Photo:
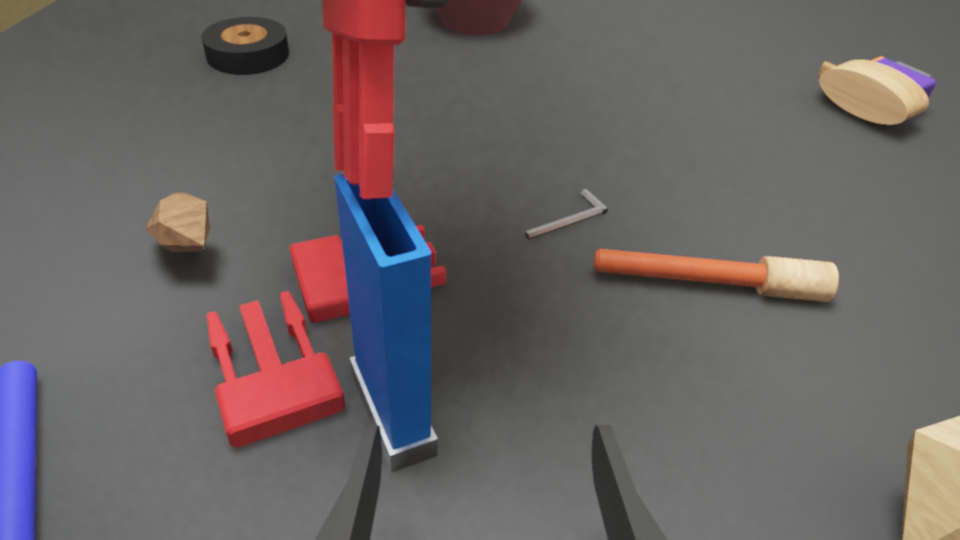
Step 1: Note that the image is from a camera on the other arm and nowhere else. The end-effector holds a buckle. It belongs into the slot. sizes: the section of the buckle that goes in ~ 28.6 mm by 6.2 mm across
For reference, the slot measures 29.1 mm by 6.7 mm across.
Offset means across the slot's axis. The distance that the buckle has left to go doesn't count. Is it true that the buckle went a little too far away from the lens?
Yes

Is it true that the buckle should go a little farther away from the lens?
No

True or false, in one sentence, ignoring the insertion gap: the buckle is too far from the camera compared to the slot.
True, it is too far from the camera.

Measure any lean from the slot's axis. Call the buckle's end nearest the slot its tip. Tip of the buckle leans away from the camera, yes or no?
No

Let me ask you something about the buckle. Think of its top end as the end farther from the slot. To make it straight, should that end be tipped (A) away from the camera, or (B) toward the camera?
B

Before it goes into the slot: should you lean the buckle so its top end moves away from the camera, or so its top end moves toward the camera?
toward

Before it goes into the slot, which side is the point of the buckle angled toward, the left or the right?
It's angled toward the left.

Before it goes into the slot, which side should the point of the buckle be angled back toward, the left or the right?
It should be angled back toward the right.

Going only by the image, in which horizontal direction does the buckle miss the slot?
Leftward

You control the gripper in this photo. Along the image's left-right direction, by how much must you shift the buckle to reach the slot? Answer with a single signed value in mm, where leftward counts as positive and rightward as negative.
-3.4 mm

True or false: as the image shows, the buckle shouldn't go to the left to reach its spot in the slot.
True
